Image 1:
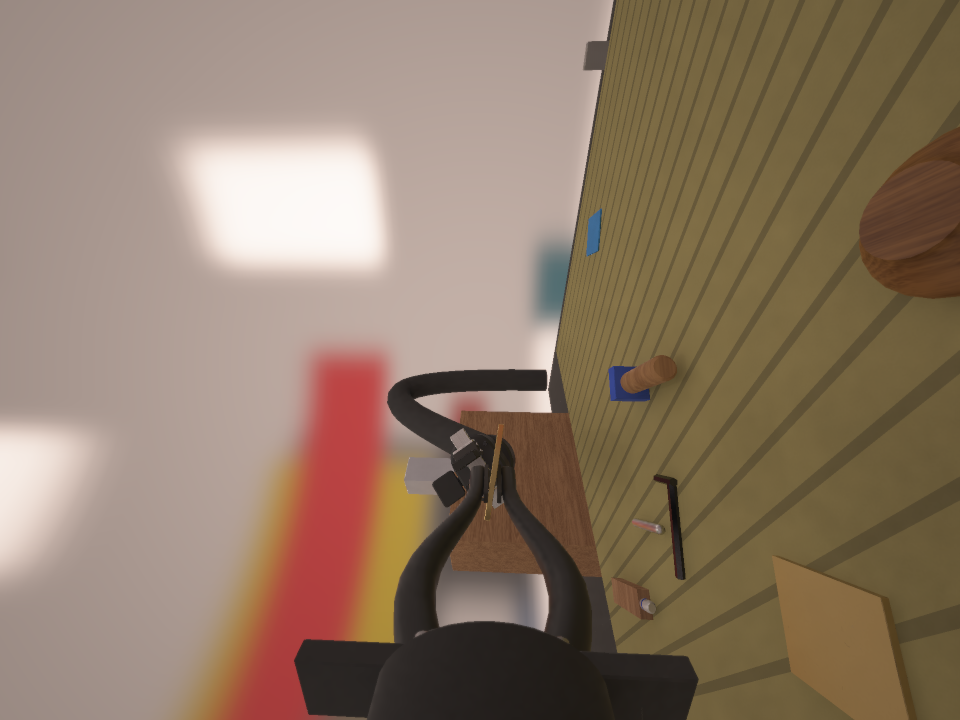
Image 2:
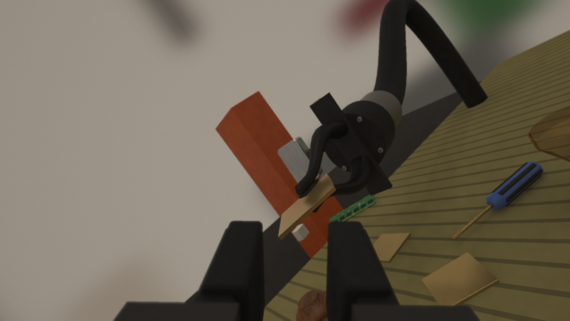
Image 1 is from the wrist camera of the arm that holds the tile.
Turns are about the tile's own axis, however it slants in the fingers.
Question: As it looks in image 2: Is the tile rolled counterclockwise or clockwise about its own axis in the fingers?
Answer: counterclockwise
